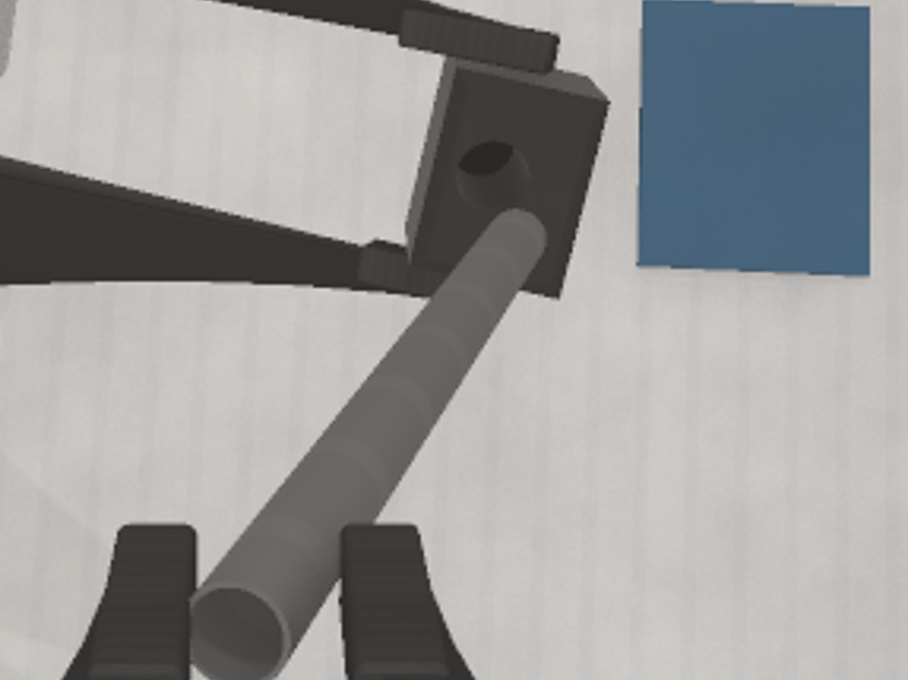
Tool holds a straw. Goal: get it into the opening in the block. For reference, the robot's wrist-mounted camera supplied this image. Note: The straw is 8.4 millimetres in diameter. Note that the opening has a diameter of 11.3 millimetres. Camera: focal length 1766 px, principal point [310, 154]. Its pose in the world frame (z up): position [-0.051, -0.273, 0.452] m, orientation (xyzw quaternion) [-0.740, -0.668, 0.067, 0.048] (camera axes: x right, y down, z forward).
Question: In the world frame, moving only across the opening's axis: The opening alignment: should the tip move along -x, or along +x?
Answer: -x
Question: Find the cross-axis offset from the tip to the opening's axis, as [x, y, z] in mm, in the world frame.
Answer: [-4.6, -1.6, 1.6]
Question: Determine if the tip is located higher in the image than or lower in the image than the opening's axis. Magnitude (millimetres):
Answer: Lower, 5 mm
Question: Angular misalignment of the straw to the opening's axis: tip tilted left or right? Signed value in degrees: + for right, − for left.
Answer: 14
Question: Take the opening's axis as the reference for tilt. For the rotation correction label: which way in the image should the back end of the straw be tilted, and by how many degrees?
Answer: Right, 14°
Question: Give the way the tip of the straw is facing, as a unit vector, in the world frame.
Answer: [-0.30, 0.26, -0.92]
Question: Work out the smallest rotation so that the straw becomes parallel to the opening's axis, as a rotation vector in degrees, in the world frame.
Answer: [-13, 2, 5]
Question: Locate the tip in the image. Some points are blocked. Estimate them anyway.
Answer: [516, 237]
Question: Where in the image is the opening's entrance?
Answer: [492, 177]
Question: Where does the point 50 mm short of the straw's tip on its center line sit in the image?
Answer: [450, 331]
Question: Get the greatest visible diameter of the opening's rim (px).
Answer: 73 px
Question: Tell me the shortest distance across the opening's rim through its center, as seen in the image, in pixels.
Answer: 71 px
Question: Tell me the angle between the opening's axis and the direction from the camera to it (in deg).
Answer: 12°
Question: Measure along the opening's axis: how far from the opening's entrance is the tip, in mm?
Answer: Hard to tell when looking along the axis: roughly 4 to 32 mm. A look from the side would help.
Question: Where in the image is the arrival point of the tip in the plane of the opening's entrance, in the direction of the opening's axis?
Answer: [505, 207]
